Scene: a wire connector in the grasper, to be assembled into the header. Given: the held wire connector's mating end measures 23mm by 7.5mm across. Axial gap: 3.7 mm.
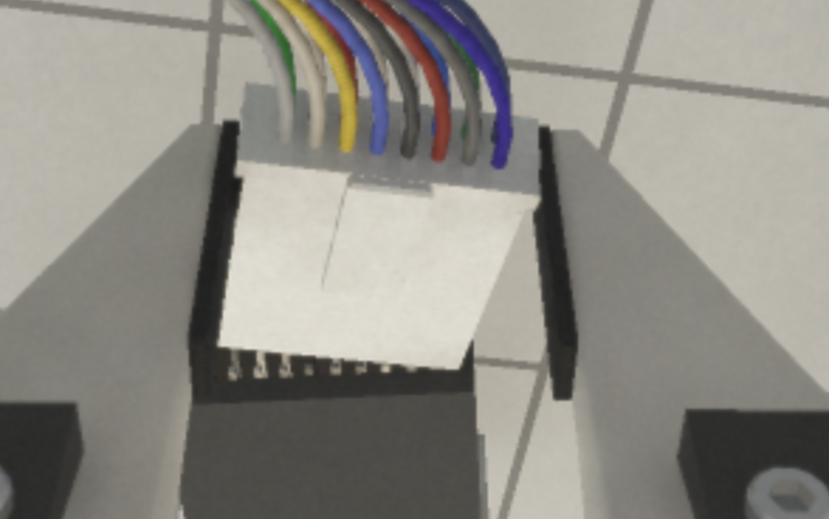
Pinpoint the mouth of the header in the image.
(320, 345)
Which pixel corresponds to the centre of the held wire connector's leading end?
(340, 325)
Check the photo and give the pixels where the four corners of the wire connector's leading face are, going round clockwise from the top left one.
(223, 280), (457, 304), (457, 371), (216, 348)
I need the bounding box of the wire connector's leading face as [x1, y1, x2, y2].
[216, 280, 457, 371]
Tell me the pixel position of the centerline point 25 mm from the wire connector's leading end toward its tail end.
(382, 174)
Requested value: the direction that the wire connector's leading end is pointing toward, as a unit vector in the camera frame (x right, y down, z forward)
[-0.19, 0.59, 0.79]
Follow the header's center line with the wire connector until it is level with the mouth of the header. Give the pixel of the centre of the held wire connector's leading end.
(343, 353)
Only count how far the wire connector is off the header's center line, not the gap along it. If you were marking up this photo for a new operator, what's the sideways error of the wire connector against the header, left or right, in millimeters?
Right, 2.1 mm
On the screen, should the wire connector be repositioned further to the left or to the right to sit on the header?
It should be repositioned further to the left.
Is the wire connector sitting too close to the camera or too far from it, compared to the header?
Too close
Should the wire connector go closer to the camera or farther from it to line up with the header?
Farther
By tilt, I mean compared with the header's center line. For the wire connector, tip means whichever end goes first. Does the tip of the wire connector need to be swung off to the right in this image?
Yes.
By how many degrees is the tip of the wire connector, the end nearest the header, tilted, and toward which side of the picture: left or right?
11° to the left
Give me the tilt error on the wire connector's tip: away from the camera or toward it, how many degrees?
Away from the camera, 18°
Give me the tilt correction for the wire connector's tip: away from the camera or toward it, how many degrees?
Toward the camera, 18°
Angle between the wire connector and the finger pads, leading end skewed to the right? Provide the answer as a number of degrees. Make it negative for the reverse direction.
-9
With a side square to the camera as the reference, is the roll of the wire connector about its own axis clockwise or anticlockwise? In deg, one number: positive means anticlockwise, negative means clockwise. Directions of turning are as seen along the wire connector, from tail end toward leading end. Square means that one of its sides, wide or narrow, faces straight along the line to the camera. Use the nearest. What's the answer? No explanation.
+11
